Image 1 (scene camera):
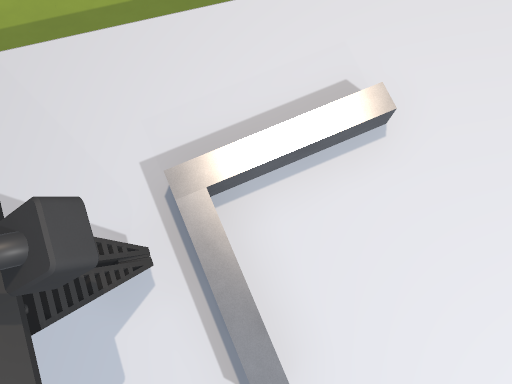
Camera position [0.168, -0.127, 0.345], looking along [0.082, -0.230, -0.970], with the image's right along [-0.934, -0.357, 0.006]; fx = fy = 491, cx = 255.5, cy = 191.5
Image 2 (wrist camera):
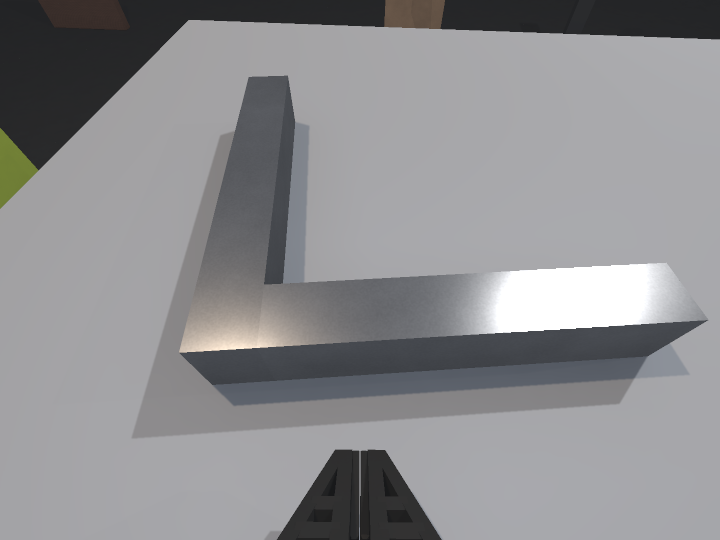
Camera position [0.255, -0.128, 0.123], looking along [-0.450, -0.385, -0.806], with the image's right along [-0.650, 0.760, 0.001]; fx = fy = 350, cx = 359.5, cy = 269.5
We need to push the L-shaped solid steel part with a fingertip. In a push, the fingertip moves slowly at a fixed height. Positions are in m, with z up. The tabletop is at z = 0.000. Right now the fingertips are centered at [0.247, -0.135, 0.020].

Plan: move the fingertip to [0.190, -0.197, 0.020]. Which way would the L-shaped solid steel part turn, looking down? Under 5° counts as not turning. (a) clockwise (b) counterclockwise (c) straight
c

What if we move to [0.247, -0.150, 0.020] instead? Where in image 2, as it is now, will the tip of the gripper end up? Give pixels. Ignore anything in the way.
[318, 436]

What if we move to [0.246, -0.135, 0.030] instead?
[361, 470]

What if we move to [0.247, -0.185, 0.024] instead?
[233, 350]

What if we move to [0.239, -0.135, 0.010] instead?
[377, 458]

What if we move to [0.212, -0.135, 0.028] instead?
[441, 364]
